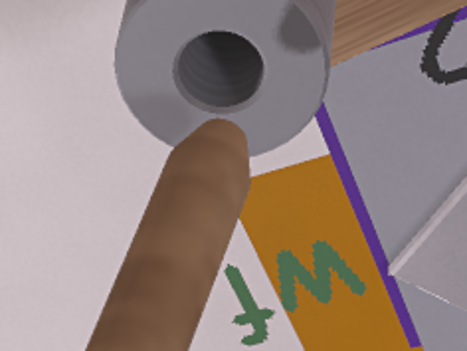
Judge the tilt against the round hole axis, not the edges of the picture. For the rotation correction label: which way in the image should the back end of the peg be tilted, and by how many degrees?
Right, 9.3°
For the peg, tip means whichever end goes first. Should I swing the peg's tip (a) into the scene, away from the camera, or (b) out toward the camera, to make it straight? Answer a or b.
a
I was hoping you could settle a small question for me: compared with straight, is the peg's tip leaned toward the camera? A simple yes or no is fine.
Yes
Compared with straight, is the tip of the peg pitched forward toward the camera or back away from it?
The tip is pitched forward toward the camera.
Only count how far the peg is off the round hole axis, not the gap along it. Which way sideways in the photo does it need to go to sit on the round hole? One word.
left
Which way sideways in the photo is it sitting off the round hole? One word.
right
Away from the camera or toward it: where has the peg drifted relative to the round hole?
Away from it
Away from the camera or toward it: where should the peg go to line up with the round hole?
Toward it
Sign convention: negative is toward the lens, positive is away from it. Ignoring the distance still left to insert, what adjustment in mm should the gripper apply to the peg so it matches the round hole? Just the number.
-1.8
